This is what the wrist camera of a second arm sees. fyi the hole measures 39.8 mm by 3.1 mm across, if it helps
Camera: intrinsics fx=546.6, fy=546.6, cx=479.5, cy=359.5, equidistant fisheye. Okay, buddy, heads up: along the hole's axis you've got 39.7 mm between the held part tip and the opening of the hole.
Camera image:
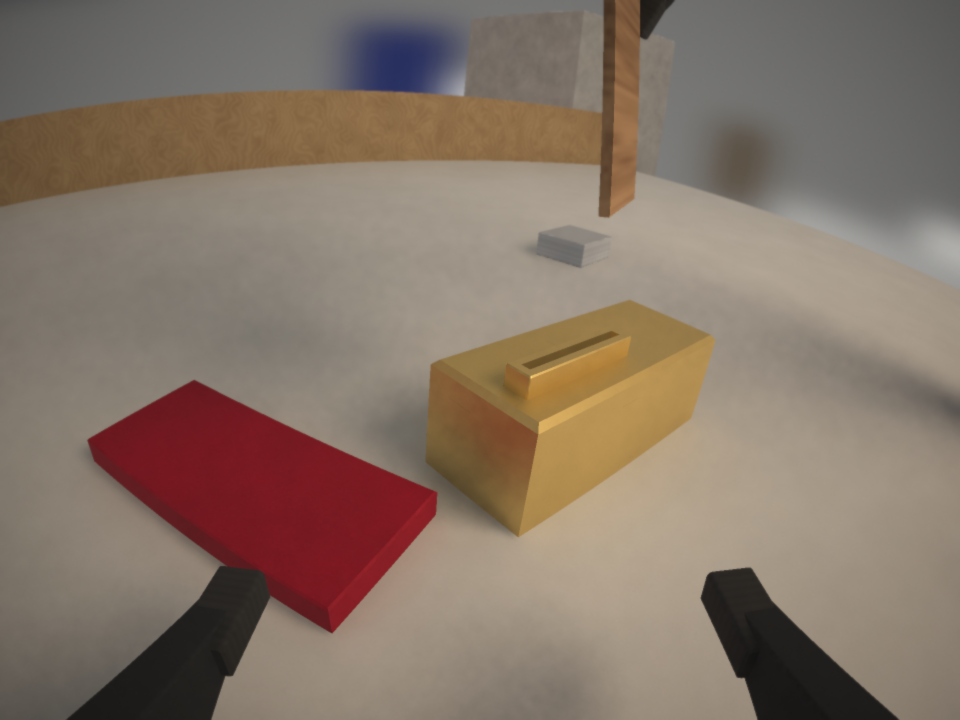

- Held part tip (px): [618, 206]
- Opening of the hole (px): [575, 348]
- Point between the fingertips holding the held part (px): [621, 8]
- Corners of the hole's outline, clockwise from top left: [521, 364], [611, 330], [619, 334], [530, 369]
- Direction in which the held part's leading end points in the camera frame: [0.00, 0.91, 0.41]
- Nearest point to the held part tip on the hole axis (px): [599, 205]
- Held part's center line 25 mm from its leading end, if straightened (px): [633, 109]
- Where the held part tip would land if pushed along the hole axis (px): [592, 347]
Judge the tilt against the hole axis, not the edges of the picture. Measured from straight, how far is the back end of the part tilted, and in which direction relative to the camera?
1.8°, away from the camera
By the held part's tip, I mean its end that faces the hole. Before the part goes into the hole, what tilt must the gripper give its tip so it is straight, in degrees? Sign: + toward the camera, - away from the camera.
-1.8°
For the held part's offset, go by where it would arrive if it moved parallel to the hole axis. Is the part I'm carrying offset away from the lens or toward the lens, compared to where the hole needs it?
It's offset away from the lens.
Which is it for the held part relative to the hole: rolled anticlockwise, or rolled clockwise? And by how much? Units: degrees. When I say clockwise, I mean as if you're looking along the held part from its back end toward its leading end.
23.9 degrees anticlockwise
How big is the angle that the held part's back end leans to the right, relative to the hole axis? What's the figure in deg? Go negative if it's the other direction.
-6.2
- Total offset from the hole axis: 5.4 mm
